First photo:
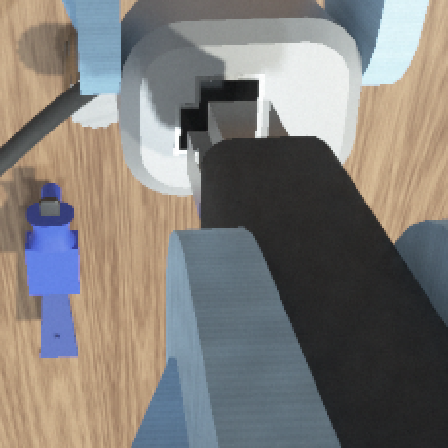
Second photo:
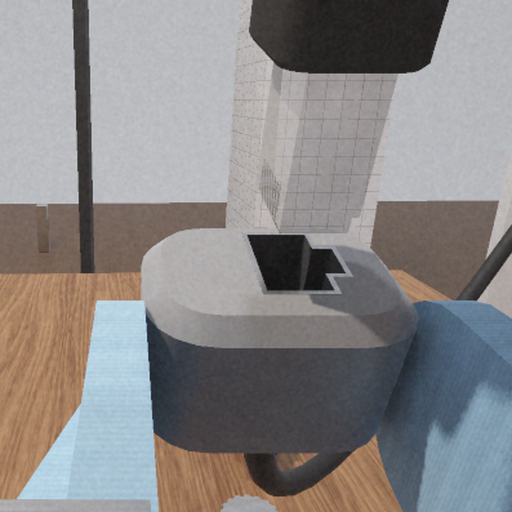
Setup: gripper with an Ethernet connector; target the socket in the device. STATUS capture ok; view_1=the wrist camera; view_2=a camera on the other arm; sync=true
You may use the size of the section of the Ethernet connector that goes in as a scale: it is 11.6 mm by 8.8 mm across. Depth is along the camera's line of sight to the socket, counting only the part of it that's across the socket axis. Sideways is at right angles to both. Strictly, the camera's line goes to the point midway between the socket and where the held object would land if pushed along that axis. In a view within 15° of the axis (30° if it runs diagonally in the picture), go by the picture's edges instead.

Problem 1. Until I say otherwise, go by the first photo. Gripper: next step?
It's lined up and straight, so slide it straight in.
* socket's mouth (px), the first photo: (227, 127)
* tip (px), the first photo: (236, 149)
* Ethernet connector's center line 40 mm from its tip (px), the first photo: (331, 385)
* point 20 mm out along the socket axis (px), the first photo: (259, 207)
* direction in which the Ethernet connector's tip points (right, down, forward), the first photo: [-0.02, -0.48, 0.88]
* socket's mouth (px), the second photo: (287, 261)
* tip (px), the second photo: (297, 208)
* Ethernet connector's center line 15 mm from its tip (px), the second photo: (328, 52)
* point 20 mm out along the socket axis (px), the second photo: (325, 68)
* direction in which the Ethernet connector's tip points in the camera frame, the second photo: [0.00, 0.81, 0.59]
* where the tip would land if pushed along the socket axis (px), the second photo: (287, 261)
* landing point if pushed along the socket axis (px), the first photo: (227, 127)
